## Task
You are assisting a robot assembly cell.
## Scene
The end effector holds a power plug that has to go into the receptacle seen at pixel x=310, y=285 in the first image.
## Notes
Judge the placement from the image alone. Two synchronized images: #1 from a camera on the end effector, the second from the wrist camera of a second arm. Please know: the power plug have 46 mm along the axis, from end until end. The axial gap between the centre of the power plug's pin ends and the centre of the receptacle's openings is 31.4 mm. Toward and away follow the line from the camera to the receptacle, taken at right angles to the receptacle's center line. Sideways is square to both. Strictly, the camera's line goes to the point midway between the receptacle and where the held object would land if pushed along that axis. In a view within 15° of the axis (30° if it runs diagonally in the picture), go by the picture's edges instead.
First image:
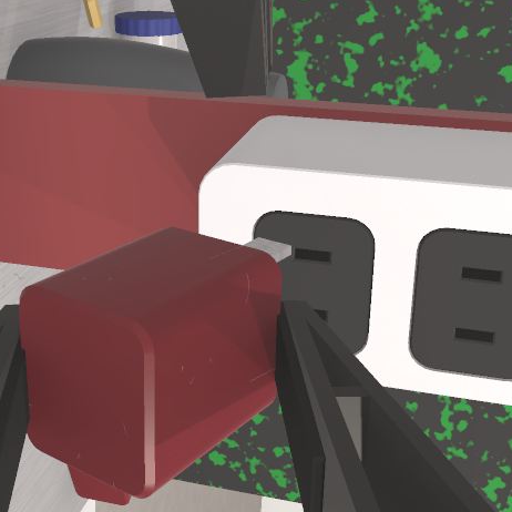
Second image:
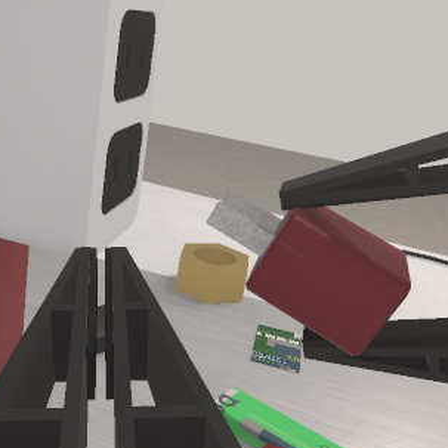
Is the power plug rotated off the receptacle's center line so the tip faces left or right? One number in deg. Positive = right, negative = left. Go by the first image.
19

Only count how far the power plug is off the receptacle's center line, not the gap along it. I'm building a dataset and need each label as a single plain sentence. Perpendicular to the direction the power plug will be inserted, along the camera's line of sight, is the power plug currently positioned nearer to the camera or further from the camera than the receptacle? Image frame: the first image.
It is positioned nearer to the camera.

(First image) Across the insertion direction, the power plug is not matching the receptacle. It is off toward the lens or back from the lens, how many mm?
Toward the lens, 13 mm.

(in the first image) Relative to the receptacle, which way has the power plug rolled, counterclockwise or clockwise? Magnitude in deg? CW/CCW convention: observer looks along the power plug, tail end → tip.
0 degrees
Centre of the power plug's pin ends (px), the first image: [274, 281]
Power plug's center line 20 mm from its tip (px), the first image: [202, 323]
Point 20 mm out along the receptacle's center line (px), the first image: [290, 329]
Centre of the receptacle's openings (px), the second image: [123, 167]
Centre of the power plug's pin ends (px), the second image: [218, 205]
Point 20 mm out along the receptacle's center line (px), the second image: [189, 180]
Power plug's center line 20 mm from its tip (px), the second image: [287, 246]
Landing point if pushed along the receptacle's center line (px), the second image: [105, 180]
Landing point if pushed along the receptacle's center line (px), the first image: [309, 218]

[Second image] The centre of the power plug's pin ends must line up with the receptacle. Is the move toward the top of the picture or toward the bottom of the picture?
Up
